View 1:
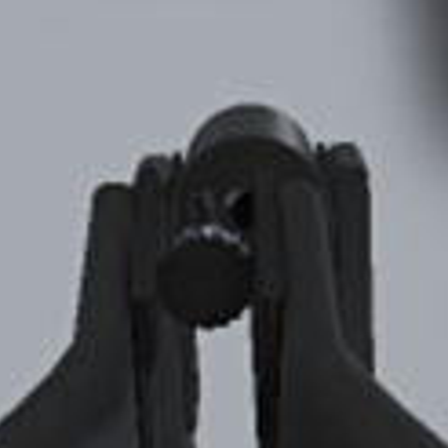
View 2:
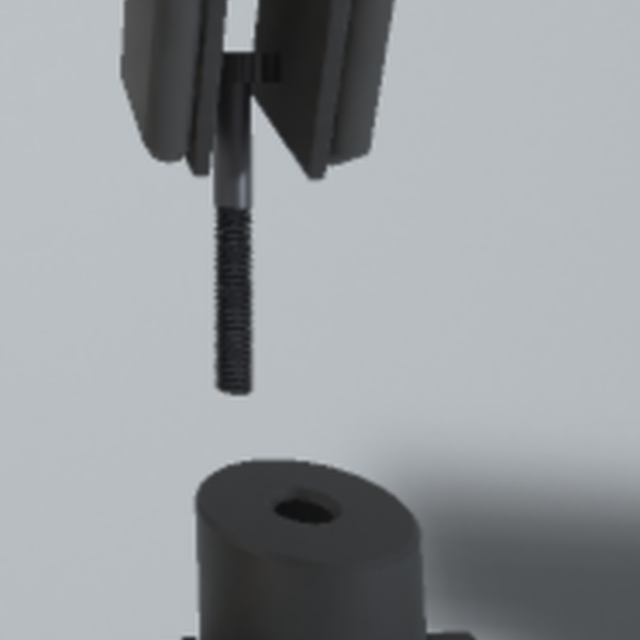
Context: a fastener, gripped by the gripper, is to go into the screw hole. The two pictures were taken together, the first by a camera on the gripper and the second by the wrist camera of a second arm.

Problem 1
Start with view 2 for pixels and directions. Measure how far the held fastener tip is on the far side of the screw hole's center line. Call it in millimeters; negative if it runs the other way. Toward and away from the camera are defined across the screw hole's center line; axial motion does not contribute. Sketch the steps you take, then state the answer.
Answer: View 2: tip at (233, 388), screw hole at (303, 504)
View 1: tip at (205, 205), screw hole at (250, 213)
Let g be the gap along the axis, d the offset away from view 2's camera, and s the offset to the right in view 2
s ≈ -4.6 mm
In view 2 it looks 7.1 mm out along the axis: 0.91 g + 0.42 d + 0.01 s = 7.1
In view 1 it looks -0.8 mm out along the axis: 0.22 g - 0.93 d + 0.29 s = -0.8
Solving: g = 7.3 mm, d = 1.2 mm
Answer: +1.2
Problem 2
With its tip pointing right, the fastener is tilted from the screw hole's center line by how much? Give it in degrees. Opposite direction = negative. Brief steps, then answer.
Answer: Tip at (233, 388)
20 mm back along its center line: (232, 128)
If it were straight, that would be at (223, 128)
The difference has a component of 8.8 px right
At about 13.15 px/mm, that's 8.8 / 13.15 = 0.7 mm
Its rear end leans asin(0.7 / 20) = 2° that way, so its tip points left
Answer: -2
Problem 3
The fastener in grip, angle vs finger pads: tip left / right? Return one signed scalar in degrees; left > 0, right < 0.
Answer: 0
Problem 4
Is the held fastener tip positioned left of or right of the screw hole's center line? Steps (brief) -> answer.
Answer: Tip at (233, 388), screw hole at (303, 504)
Gap along the axis ≈ 7.4 mm
Pushed straight in, it lands at (237, 488)
Its miss has a component of 65.6 px left
Scale that way ≈ 14.14 px/mm
Offset = 65.6 / 14.14 = 4.6 mm
Answer: left
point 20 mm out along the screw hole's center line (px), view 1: (251, 266)
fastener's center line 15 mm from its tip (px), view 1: (206, 245)
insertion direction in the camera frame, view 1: [0.05, -0.25, 0.97]
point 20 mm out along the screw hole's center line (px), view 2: (291, 228)
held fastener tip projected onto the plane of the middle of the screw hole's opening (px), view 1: (208, 189)
